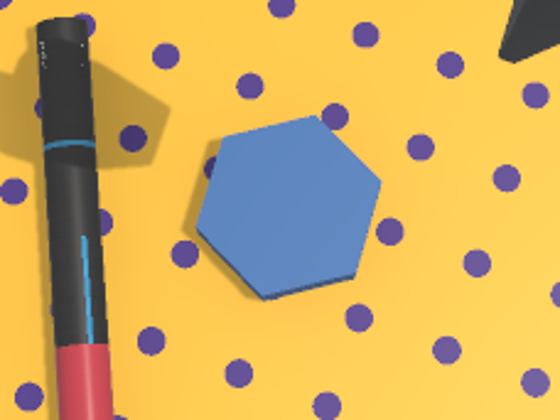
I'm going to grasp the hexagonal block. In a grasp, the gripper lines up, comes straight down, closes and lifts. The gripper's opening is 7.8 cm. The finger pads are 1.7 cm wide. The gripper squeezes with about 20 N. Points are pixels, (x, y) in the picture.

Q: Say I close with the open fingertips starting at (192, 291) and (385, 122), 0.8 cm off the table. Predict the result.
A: It's held firmly, and lifts cleanly.
